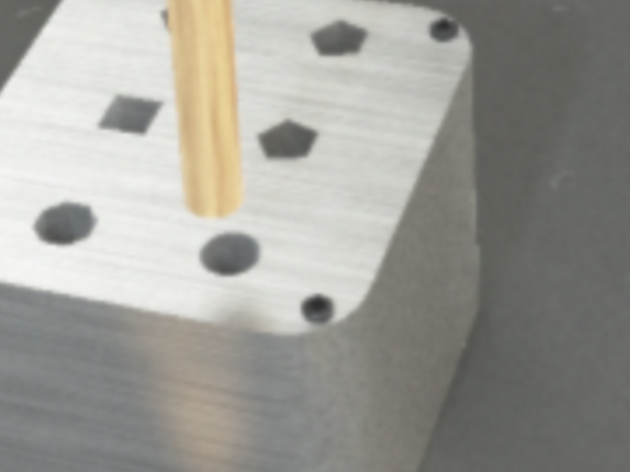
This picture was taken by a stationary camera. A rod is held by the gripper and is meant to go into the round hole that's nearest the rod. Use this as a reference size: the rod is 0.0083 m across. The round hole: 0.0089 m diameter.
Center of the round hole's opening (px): (230, 253)
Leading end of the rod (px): (213, 198)
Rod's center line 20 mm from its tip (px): (205, 85)
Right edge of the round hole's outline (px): (261, 249)
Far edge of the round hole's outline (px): (227, 232)
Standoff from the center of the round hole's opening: 12.1 mm
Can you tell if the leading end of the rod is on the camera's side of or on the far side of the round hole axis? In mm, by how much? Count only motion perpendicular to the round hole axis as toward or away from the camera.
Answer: 1.2 mm to the camera's side
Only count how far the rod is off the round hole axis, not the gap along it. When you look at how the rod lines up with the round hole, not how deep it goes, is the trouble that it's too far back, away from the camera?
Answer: No
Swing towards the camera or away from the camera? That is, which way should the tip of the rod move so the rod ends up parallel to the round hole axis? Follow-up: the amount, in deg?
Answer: 0 degrees
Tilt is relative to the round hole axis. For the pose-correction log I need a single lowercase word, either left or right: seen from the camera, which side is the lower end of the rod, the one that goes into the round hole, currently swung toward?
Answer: left
